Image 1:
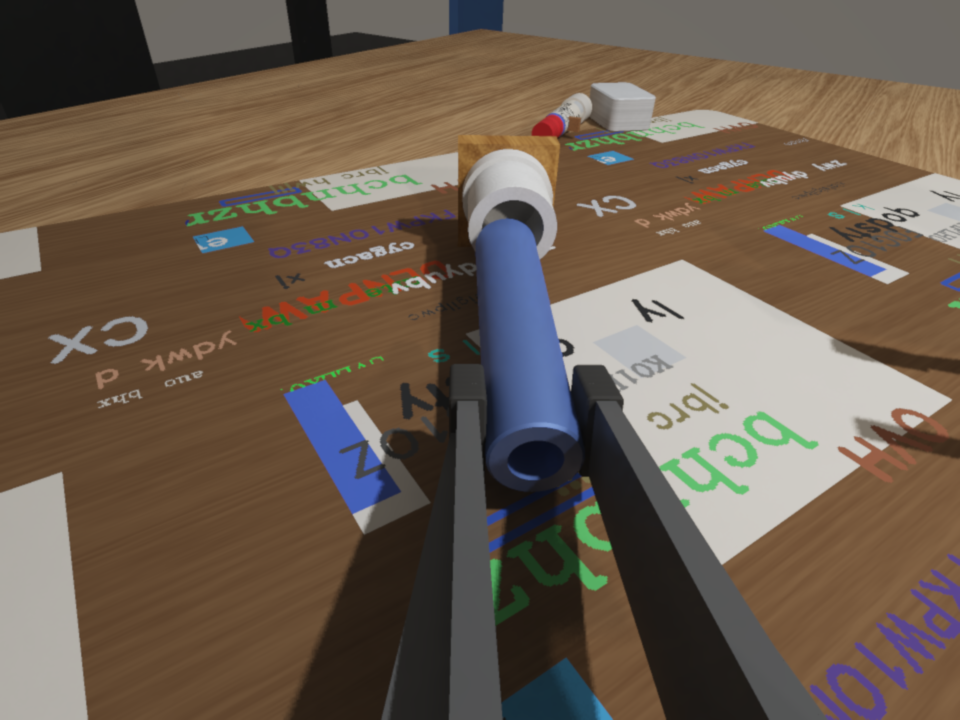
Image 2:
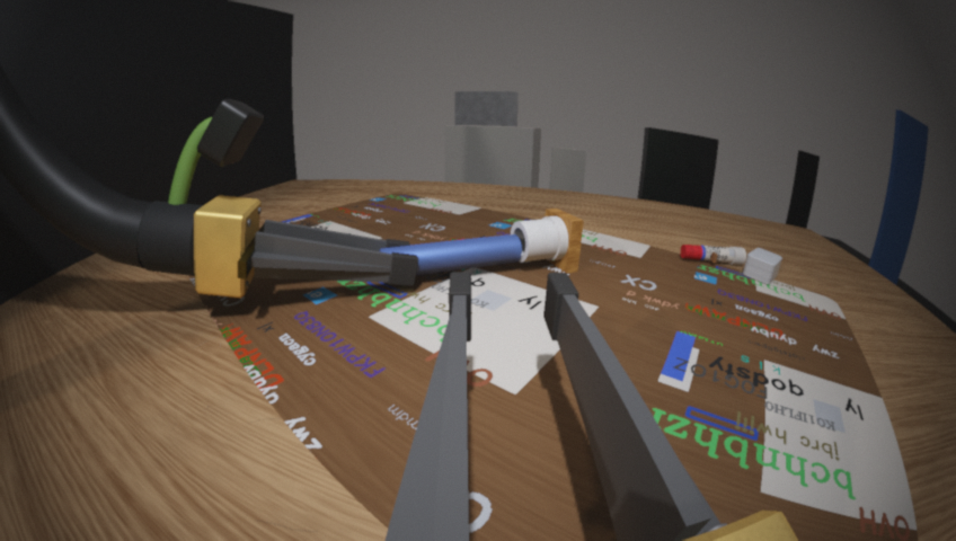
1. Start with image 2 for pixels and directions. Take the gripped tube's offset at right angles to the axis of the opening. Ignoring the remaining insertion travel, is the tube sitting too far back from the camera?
Yes.
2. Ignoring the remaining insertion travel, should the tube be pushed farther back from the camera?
No.
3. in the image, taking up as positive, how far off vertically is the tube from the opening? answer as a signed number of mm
-5 mm
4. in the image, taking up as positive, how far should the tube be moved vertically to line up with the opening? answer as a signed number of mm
+5 mm
